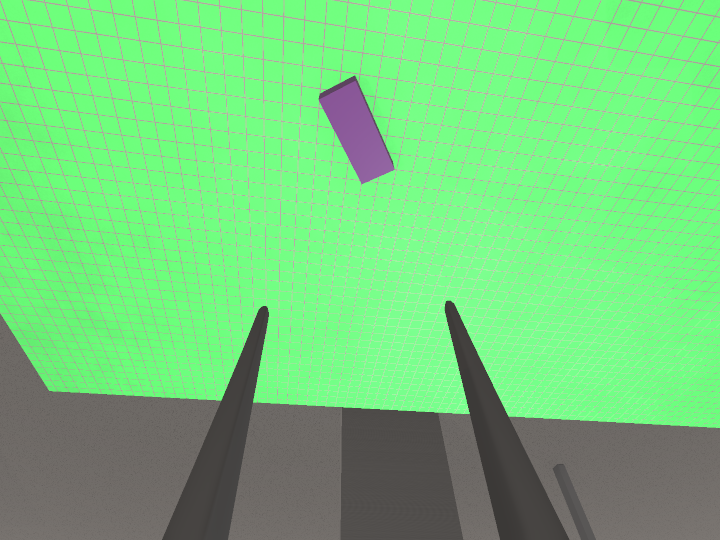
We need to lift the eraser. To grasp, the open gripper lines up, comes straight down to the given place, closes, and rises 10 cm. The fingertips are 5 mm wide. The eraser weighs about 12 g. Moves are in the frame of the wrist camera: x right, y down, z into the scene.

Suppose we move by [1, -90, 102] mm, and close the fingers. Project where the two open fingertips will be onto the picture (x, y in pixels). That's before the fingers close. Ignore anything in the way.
[313, 134] and [407, 131]

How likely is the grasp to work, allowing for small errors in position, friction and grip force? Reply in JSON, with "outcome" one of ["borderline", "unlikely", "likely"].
{"outcome": "borderline"}

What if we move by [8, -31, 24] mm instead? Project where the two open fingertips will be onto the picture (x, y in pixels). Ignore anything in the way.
[307, 219] and [453, 215]

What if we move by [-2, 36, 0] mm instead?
[261, 428] and [438, 422]

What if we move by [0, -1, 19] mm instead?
[280, 302] and [433, 297]

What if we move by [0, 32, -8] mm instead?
[260, 426] and [450, 420]

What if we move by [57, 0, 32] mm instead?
[434, 301] and [572, 297]

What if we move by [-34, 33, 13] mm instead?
[177, 403] and [337, 398]

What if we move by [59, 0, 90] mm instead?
[417, 292] and [517, 290]

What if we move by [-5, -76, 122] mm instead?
[306, 167] and [393, 165]
